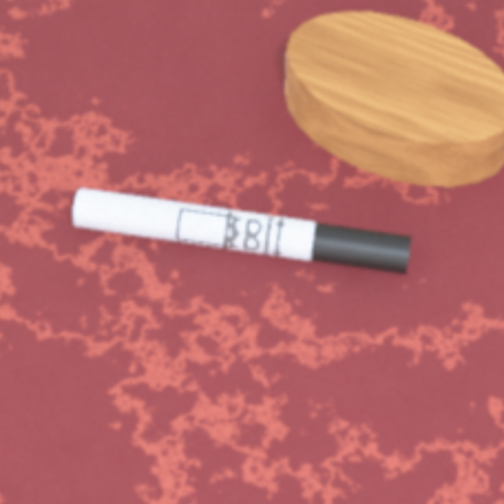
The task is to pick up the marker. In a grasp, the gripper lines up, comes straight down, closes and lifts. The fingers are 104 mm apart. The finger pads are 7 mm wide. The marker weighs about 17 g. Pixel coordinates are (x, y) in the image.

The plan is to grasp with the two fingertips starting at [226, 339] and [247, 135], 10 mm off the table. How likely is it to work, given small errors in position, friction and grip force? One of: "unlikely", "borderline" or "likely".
borderline
